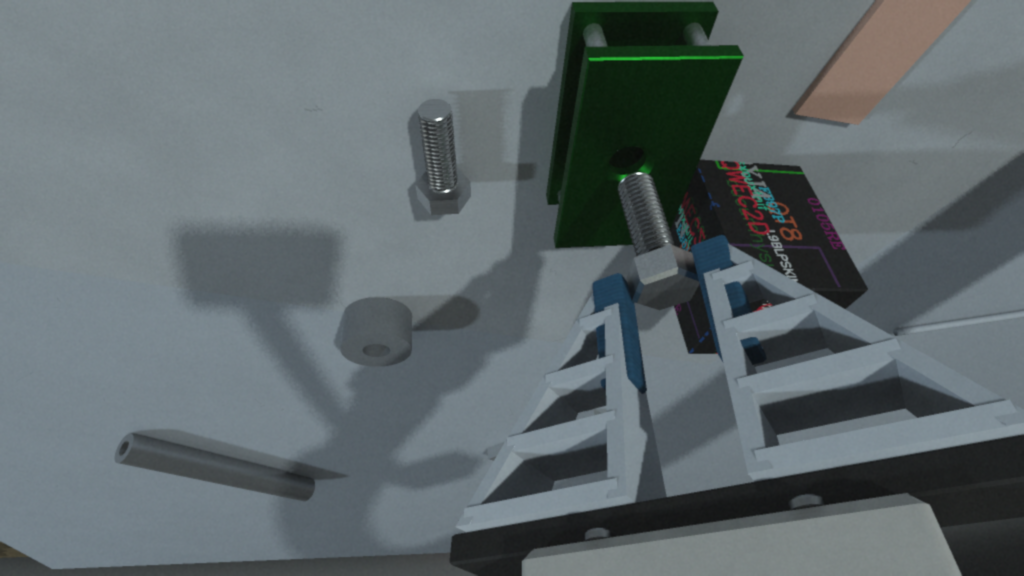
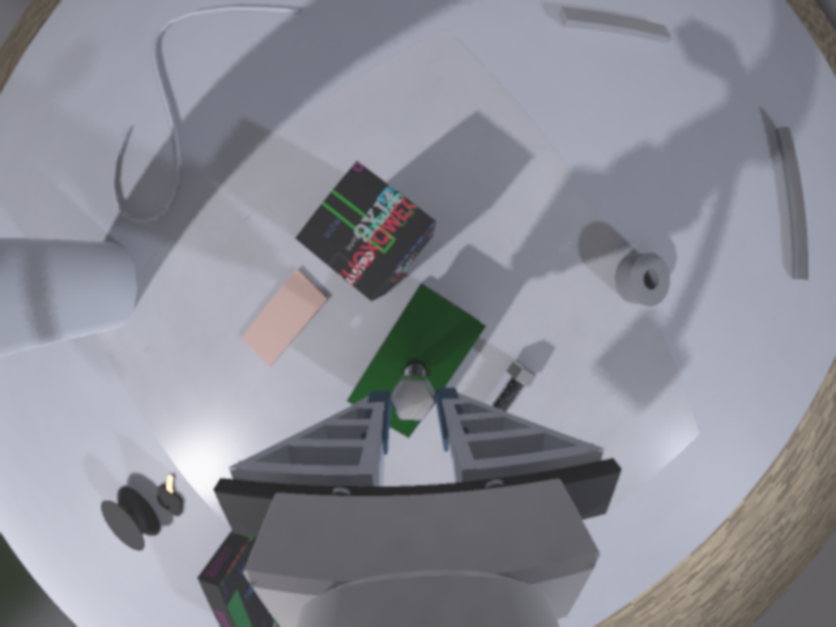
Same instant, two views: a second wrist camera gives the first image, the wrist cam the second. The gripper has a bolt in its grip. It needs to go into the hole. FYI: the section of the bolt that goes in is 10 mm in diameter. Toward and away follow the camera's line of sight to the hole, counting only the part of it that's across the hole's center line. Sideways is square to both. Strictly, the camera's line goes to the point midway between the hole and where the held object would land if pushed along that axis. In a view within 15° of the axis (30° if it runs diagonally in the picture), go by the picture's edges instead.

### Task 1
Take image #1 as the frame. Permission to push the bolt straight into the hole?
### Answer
Yes. It's lined up and straight, so slide it straight in.
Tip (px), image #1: (635, 184)
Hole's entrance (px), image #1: (628, 165)
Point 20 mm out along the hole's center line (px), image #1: (644, 218)
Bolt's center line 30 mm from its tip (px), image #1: (661, 270)
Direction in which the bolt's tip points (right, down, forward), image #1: [-0.09, -0.82, 0.57]
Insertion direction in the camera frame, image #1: [-0.09, -0.82, 0.57]
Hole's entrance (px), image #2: (415, 369)
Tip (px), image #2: (415, 374)
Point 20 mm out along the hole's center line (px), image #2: (414, 381)
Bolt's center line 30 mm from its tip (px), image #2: (413, 395)
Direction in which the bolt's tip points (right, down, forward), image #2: [0.02, -0.11, 0.99]
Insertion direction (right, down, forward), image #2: [0.02, -0.11, 0.99]
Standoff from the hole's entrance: 7.5 mm
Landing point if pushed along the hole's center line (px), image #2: (415, 369)
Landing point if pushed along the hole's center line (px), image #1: (629, 165)
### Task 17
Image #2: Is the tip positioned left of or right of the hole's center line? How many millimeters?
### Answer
Left, 0.1 mm
